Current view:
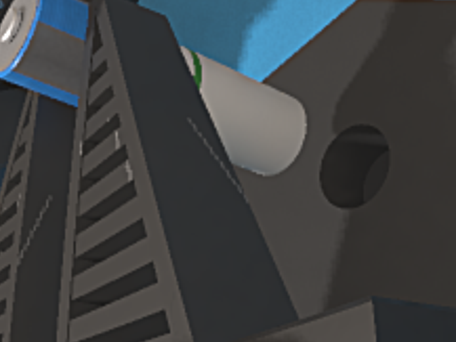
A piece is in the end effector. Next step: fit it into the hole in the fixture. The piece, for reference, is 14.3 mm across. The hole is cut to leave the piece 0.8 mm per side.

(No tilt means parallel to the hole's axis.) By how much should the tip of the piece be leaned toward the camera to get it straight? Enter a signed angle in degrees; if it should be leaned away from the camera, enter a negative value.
-2.3°
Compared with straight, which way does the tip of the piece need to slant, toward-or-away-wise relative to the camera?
Away from the camera
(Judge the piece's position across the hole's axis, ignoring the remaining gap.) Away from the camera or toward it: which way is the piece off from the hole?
away
